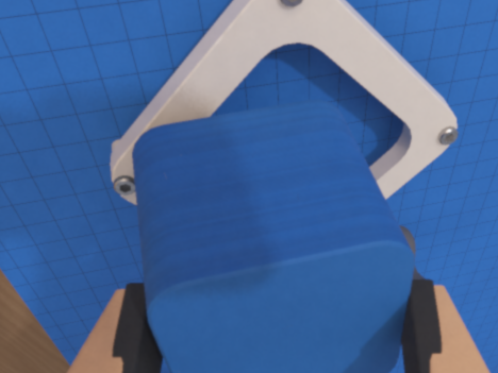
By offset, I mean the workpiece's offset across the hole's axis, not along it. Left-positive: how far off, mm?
14.9 mm
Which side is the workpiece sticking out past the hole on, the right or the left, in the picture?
left
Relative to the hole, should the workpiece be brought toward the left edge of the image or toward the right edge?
It should be brought toward the right edge.
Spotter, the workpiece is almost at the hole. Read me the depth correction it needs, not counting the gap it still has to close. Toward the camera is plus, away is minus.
+1.7 mm
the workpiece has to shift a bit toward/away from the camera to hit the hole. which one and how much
toward, 1.7 mm
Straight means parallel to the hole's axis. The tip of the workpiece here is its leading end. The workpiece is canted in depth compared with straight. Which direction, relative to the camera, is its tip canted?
Away from the camera
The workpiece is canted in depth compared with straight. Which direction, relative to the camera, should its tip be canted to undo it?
Toward the camera
